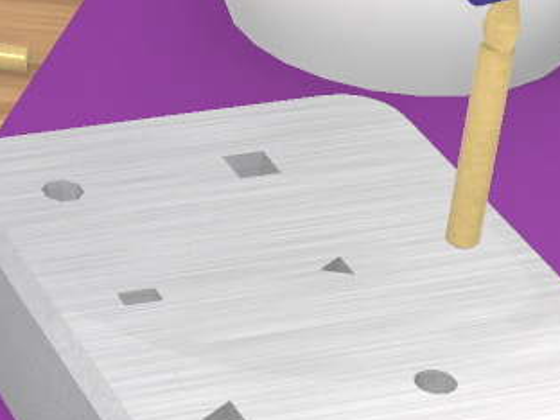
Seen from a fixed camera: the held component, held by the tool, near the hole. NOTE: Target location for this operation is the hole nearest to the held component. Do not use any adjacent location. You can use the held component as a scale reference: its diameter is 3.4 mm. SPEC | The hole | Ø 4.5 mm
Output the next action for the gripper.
It's lined up and straight, so slide it straight in.
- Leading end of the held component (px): (461, 241)
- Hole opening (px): (435, 382)
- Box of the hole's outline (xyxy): [413, 369, 457, 394]
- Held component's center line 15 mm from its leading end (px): (485, 109)
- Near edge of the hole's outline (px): (433, 393)
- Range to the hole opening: 29.3 cm
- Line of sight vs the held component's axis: 60°
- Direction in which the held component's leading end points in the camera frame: [-0.04, 0.83, 0.55]
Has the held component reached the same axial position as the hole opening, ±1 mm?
No
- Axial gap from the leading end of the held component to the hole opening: 17.2 mm
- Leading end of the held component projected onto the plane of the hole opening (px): (436, 383)
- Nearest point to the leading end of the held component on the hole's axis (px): (461, 240)
